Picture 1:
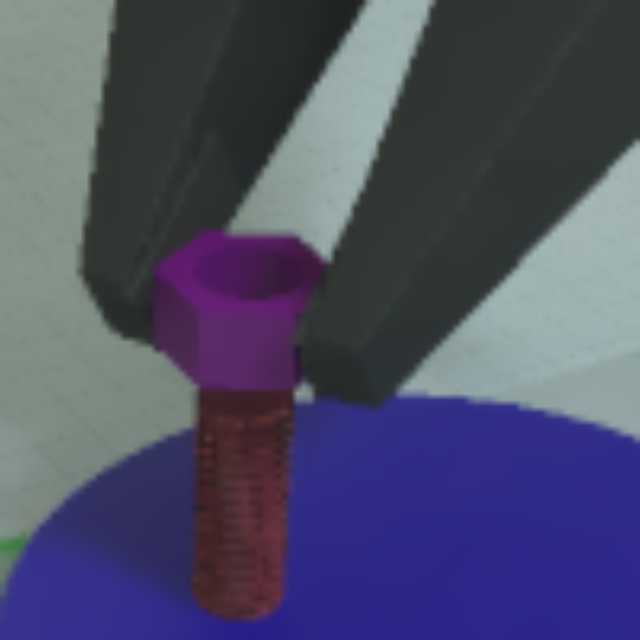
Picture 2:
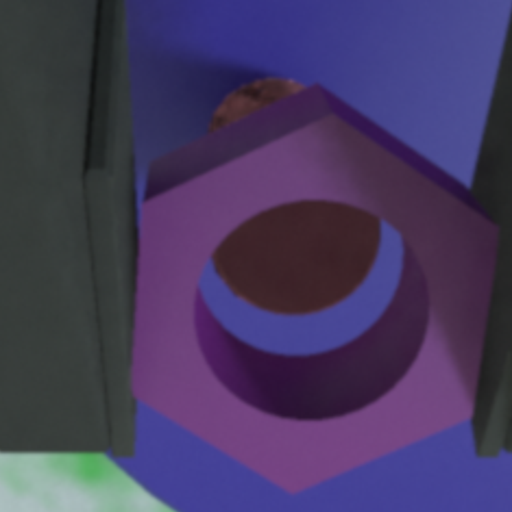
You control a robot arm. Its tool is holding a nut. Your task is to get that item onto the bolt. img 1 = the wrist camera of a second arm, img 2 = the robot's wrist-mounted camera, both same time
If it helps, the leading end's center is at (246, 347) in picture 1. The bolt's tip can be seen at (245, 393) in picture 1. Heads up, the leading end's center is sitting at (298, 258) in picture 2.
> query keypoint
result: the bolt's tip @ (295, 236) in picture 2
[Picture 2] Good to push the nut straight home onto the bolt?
Yes. It's lined up and straight, so push it straight on.
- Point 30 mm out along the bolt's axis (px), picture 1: (253, 167)
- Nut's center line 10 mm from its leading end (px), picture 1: (249, 273)
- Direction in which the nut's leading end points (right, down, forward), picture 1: [-0.05, 0.89, 0.46]
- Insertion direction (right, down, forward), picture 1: [-0.05, 0.89, 0.46]
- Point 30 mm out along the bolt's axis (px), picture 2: (340, 423)
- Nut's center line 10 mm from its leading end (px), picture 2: (311, 312)
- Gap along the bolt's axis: 6 mm
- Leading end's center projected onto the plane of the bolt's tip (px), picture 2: (292, 232)
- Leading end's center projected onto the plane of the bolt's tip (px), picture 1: (245, 391)
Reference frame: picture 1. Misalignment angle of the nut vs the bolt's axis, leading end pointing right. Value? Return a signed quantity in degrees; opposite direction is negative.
0
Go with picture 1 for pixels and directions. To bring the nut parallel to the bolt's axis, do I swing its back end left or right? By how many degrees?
0 deg
